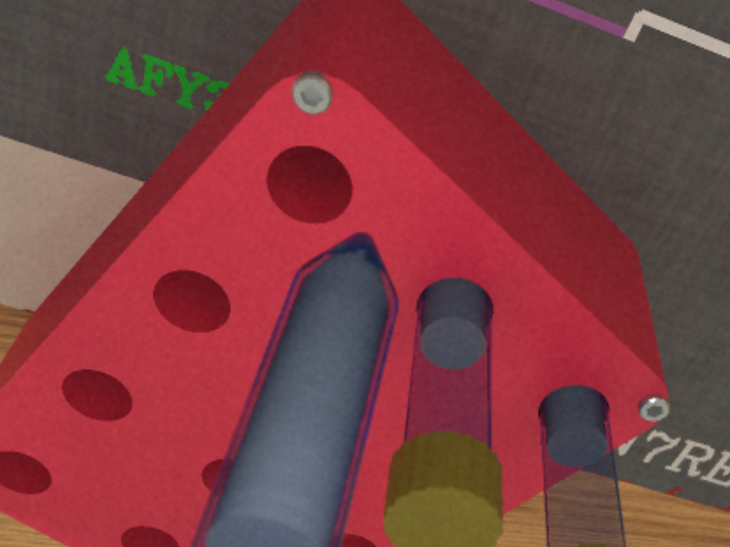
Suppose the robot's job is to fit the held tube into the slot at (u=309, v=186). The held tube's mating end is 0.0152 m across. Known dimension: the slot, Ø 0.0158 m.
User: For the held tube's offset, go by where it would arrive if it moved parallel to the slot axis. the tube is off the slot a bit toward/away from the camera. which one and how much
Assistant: toward, 12.6 mm

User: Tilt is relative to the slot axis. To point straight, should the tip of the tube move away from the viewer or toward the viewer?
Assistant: away

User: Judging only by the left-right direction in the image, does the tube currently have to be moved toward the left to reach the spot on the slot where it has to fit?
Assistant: Yes

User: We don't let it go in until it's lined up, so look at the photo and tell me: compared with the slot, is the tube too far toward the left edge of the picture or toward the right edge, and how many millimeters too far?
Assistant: Toward the right edge, 10.6 mm

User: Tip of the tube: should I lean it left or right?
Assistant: Left.

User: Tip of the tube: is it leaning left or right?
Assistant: Right.

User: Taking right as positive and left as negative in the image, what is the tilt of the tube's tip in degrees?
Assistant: 3°
